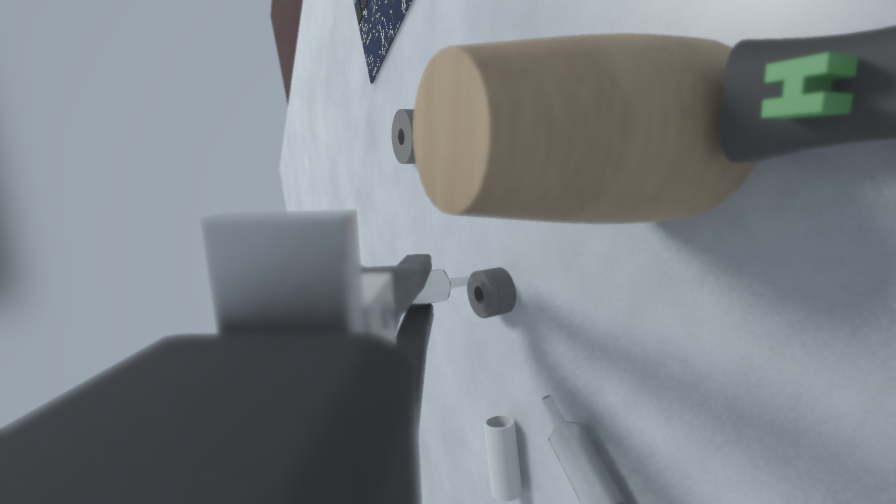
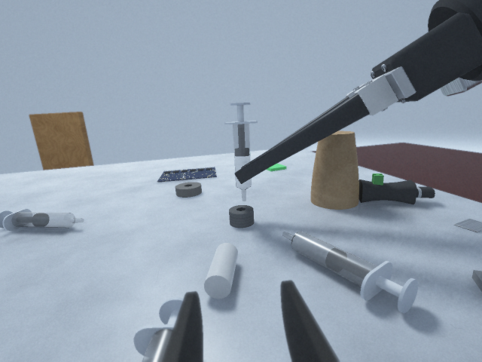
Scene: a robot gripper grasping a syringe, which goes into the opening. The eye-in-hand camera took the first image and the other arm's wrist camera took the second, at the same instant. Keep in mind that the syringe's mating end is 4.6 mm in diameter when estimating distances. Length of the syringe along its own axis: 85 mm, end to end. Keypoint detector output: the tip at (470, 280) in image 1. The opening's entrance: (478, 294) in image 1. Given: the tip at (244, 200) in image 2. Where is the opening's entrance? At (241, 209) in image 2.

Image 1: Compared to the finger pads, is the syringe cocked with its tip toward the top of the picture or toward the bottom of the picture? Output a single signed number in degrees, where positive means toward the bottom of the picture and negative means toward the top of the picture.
1
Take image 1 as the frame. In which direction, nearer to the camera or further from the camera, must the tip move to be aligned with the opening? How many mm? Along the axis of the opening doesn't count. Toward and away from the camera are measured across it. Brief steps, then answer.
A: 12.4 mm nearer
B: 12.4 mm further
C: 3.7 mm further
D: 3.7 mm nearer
Image 1: tip at (470, 280), opening at (478, 294)
Image 2: tip at (244, 200), opening at (241, 209)
Let g be the gap along the axis, d the offset away from image 1's camera, and s the offset downward in image 1
s ≈ -7.2 mm
In image 1 it looks 2.5 mm out along the axis: 0.87 g + 0.5 d + 0.01 s = 2.5
In image 2 it looks 3.3 mm across the axis (right is positive): -1.0 d + 0.05 s = 3.3
Solving: g = 5.1 mm, d = -3.7 mm
Final answer: C
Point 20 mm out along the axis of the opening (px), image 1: (440, 302)
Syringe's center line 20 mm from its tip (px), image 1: (430, 286)
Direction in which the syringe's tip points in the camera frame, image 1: [0.88, -0.11, 0.47]
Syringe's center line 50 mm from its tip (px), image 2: (241, 145)
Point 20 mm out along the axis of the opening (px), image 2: (239, 187)
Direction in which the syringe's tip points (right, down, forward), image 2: [0.04, 0.97, 0.25]
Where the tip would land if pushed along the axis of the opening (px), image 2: (244, 206)
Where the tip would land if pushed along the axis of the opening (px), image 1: (479, 278)
